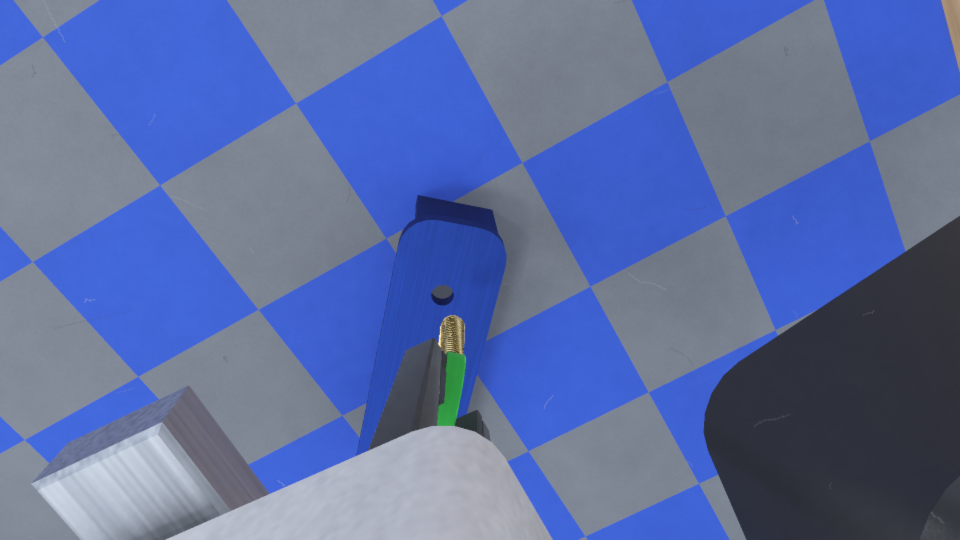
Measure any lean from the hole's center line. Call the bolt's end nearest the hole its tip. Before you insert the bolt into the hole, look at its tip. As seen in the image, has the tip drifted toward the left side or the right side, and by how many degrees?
The right side, 3 degrees
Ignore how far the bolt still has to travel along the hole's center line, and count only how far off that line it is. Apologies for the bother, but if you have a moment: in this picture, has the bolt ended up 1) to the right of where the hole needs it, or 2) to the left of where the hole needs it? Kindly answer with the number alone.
1
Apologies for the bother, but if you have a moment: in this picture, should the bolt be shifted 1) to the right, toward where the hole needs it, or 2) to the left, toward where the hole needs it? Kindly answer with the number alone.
2
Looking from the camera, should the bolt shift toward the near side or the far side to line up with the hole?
Far side
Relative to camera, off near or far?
Near
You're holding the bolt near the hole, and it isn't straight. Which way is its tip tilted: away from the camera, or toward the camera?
away
